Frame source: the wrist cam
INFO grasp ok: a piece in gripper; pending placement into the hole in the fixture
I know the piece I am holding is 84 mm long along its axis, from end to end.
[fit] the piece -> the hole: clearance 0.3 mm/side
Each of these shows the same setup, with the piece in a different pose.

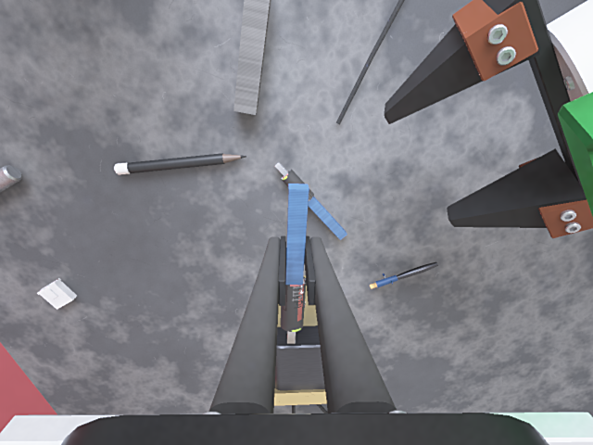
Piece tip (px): (290, 340)
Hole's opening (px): (290, 336)
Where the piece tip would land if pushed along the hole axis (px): (290, 348)

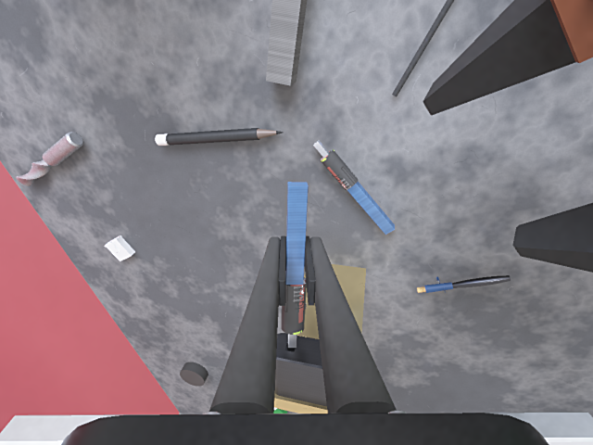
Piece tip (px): (292, 344)
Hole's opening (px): (290, 347)
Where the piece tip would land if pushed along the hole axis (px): (292, 345)

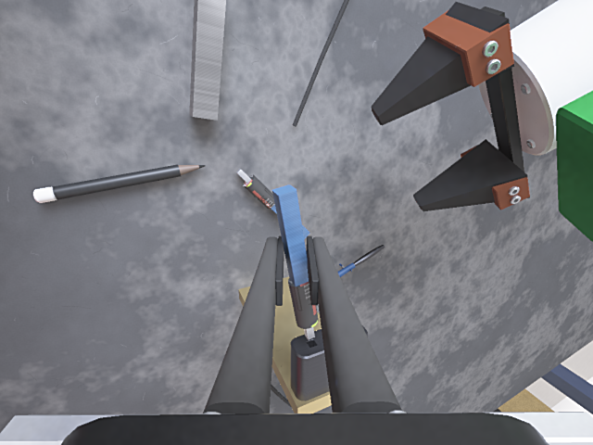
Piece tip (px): (309, 336)
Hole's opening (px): (311, 343)
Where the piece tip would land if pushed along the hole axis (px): (309, 347)

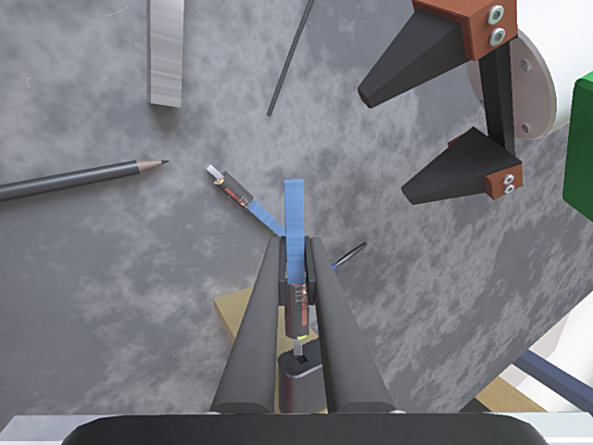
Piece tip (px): (297, 352)
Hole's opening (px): (301, 359)
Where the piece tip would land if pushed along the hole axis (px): (297, 353)

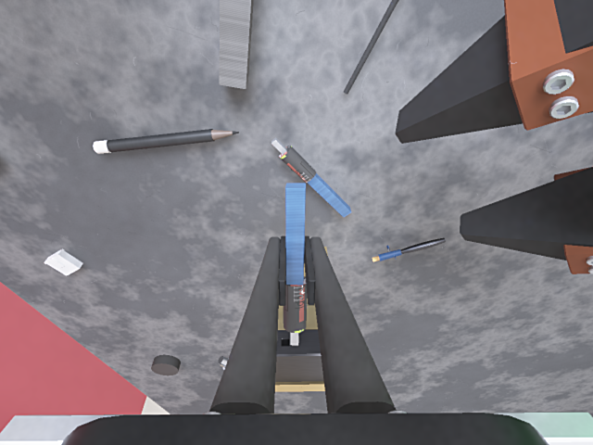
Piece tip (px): (294, 342)
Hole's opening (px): (285, 342)
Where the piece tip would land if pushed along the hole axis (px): (294, 356)

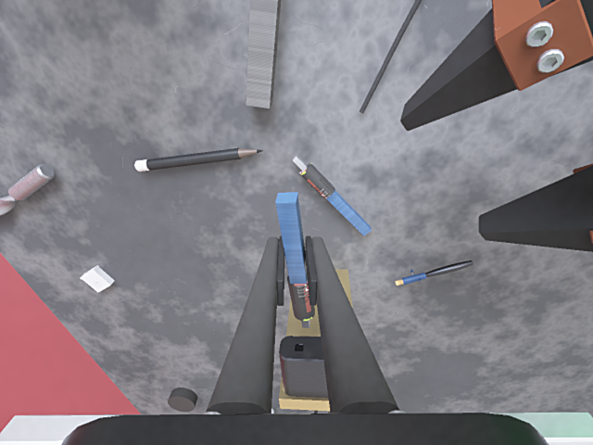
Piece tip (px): (306, 324)
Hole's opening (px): (299, 347)
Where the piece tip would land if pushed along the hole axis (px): (306, 336)

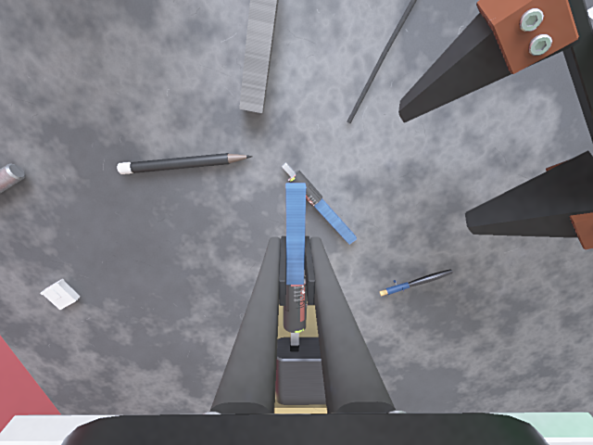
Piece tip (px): (294, 342)
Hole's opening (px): (294, 348)
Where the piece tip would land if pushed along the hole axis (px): (294, 348)

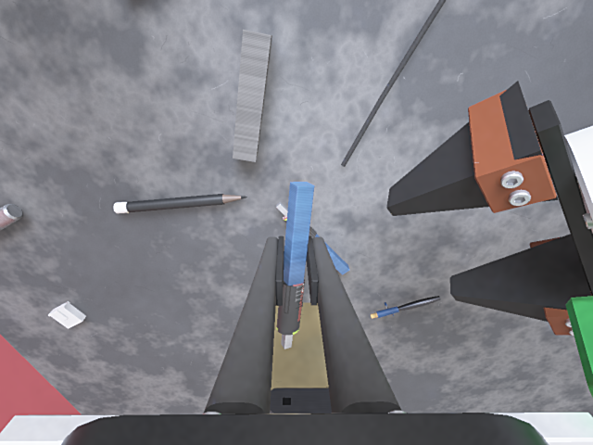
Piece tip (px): (286, 345)
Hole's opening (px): (286, 401)
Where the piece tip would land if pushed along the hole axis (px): (286, 395)
